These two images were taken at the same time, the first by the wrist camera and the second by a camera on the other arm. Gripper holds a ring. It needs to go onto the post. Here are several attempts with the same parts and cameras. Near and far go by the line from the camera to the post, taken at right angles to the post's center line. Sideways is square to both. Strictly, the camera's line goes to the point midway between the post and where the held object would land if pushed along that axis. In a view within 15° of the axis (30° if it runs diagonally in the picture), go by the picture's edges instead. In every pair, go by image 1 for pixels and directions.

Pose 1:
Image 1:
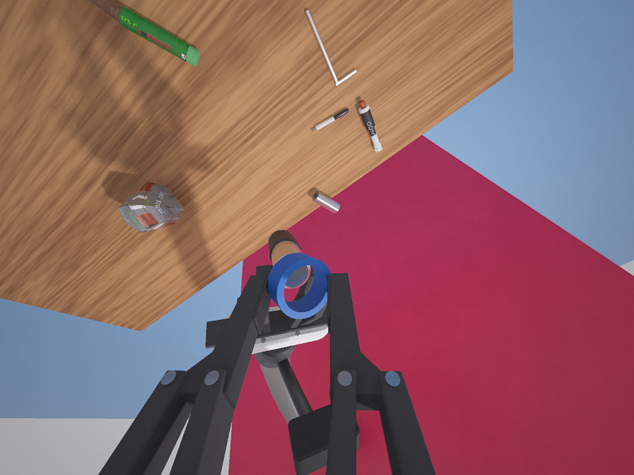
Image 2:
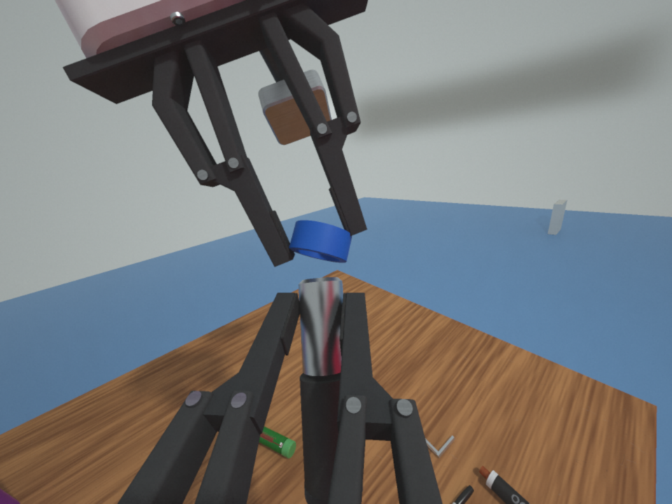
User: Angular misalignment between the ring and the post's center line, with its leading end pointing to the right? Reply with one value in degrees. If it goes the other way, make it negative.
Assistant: -17
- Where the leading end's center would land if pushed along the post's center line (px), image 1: (292, 273)

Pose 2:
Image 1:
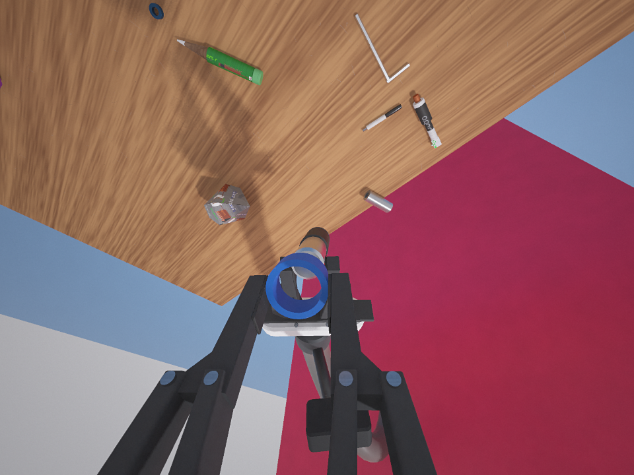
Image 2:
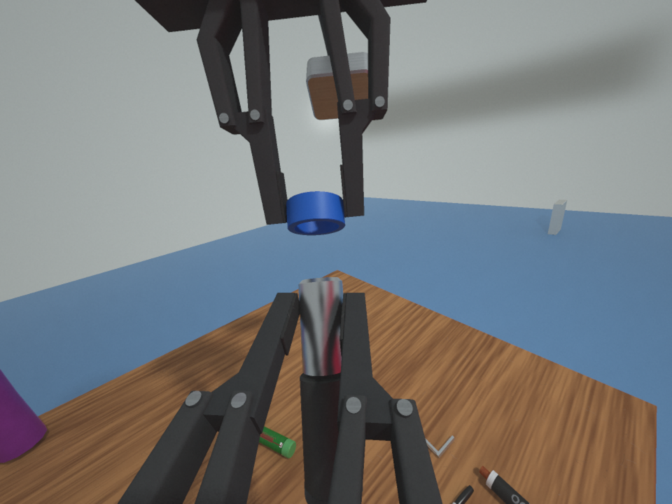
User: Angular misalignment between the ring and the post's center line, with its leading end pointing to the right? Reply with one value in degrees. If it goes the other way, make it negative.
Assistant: 0
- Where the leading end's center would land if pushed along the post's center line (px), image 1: (307, 264)
